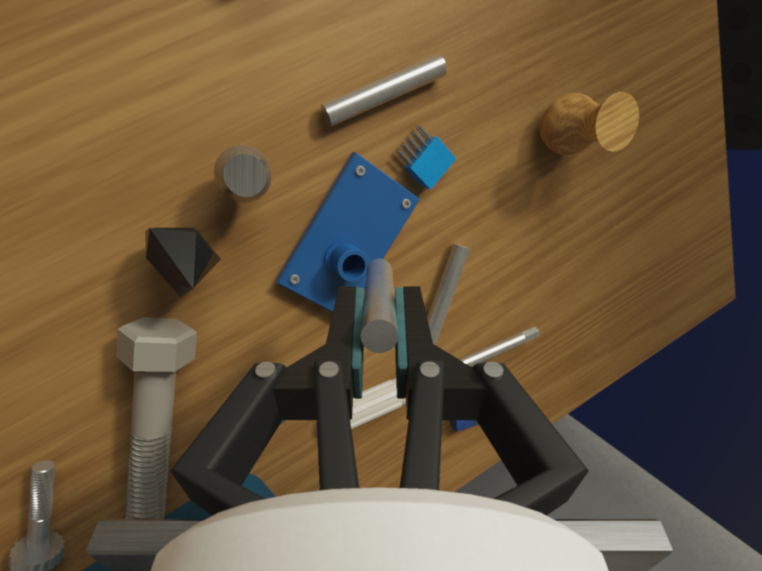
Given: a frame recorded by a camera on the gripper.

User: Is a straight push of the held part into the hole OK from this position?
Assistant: No. Swing the held part's tail end 21° to the right, pivoting on its tip. Move the held part 6 mm toward the bottom of the picture. Then slide it straight in.
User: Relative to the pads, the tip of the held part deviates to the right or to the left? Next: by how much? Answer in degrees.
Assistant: 0°
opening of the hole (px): [353, 266]
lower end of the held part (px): [379, 270]
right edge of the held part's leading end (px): [392, 271]
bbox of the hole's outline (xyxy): [342, 254, 365, 277]
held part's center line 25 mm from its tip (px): [379, 294]
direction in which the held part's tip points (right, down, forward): [0.00, -0.35, 0.94]
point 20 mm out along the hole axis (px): [369, 278]
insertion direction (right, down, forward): [-0.35, -0.30, 0.89]
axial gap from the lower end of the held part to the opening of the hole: 30 mm
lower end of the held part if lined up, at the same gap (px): [378, 285]
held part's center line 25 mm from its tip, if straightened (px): [407, 290]
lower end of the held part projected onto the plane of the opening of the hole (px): [354, 253]
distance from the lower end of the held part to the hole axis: 6 mm
